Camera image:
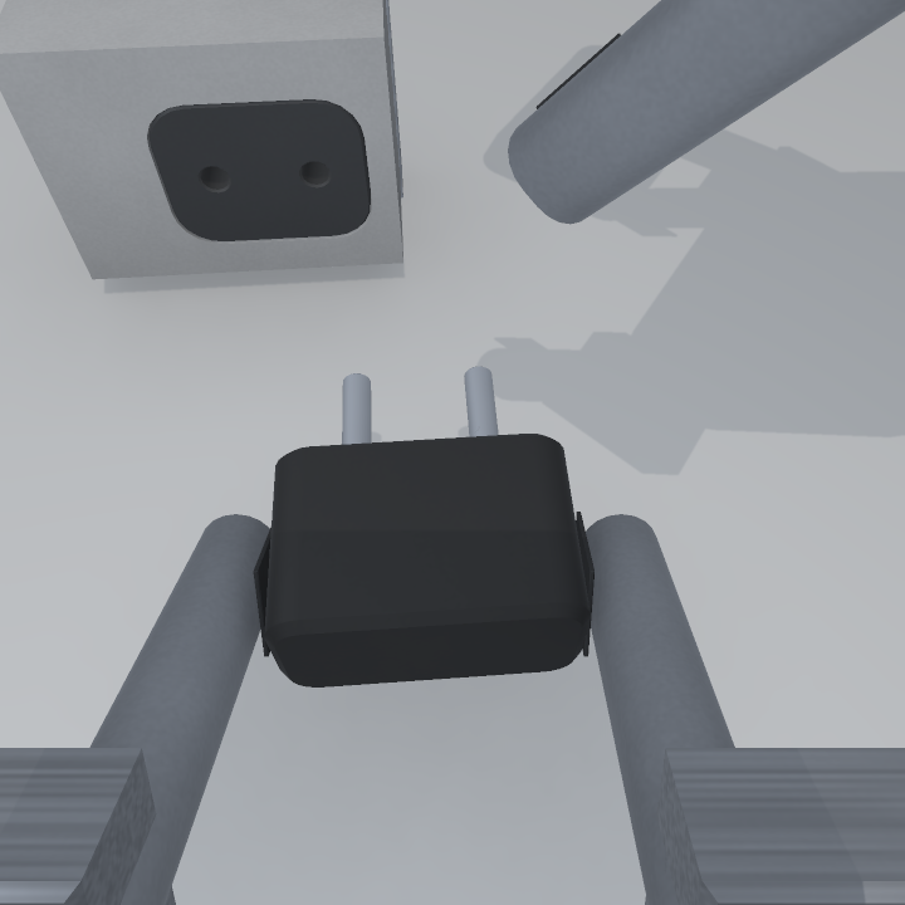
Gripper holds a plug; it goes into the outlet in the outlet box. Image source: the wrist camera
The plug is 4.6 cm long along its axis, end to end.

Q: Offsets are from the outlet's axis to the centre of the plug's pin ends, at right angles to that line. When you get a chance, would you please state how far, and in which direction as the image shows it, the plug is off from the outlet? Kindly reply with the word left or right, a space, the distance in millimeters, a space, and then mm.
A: right 26.7 mm
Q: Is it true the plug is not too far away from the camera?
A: Yes
